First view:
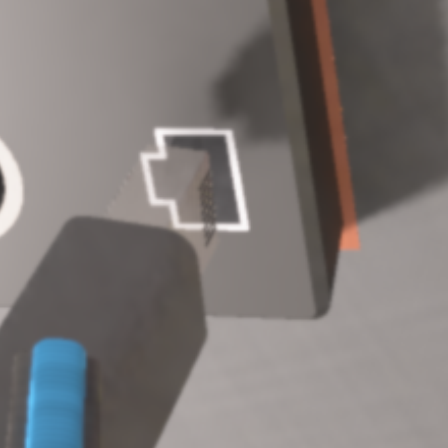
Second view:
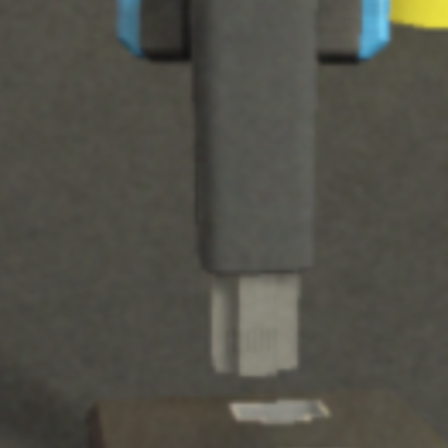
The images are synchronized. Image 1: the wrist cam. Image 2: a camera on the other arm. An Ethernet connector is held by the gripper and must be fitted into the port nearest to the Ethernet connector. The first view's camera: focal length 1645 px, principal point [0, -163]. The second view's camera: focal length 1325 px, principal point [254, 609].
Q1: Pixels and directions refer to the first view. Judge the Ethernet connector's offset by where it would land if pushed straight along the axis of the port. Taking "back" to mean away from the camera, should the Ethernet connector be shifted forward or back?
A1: back
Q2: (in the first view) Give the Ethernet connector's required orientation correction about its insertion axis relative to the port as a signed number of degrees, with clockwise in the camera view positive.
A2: -2°
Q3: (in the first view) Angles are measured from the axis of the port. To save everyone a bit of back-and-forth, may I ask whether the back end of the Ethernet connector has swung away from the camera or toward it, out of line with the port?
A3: Away
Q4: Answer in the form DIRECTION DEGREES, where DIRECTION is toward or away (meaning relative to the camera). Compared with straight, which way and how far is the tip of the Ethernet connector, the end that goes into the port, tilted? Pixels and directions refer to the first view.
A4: toward 2
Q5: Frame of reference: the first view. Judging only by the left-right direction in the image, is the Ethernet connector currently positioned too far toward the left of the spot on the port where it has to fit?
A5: Yes
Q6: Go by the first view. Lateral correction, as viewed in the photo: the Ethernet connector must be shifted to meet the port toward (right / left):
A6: Right
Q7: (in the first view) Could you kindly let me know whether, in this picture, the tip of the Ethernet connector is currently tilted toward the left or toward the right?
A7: The tip is tilted toward the right.
